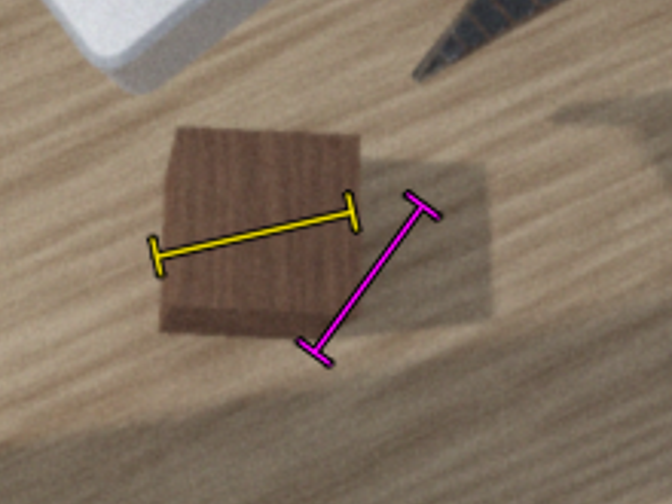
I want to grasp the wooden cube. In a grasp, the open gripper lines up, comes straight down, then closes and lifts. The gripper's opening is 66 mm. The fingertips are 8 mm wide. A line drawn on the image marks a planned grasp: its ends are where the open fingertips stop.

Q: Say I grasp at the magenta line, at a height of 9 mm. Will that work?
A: No.
